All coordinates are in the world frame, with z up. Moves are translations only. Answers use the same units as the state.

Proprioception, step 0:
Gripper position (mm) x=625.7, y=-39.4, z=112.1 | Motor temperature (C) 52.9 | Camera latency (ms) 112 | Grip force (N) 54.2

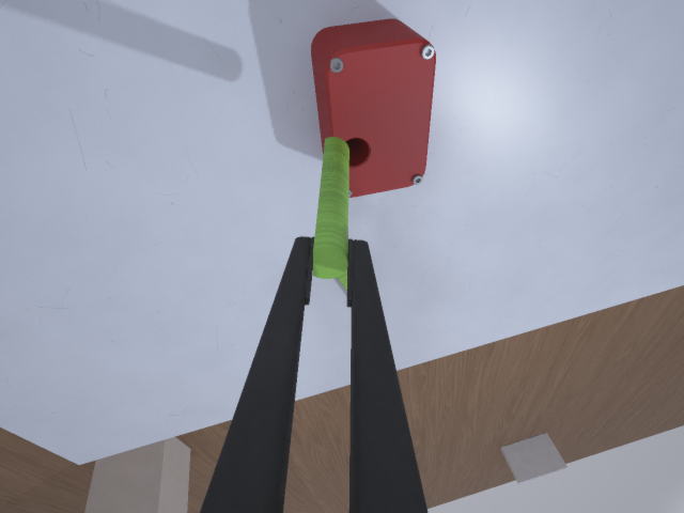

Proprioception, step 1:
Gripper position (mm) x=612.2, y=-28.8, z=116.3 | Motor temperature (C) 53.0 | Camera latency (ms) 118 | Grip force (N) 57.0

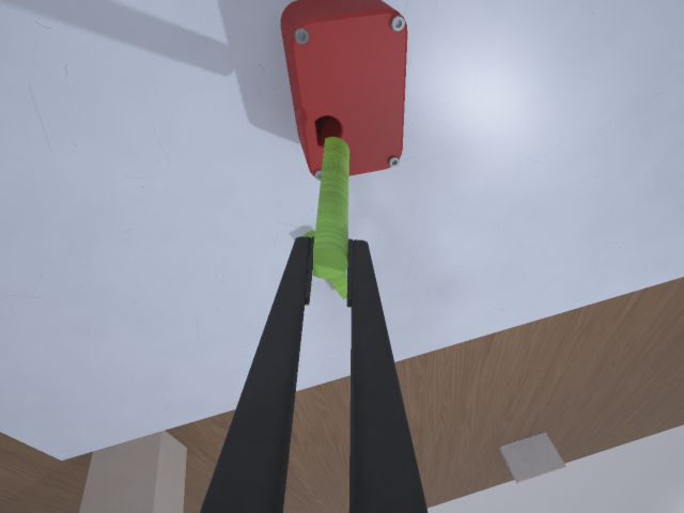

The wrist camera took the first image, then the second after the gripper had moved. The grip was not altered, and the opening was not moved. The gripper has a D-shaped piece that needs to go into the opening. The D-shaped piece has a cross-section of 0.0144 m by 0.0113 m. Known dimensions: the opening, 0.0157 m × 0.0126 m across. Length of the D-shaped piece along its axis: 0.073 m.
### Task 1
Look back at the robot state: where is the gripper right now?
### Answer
x=612.2, y=-28.8, z=116.3
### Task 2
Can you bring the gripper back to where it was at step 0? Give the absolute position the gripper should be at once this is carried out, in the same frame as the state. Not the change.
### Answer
x=625.7, y=-39.4, z=112.1
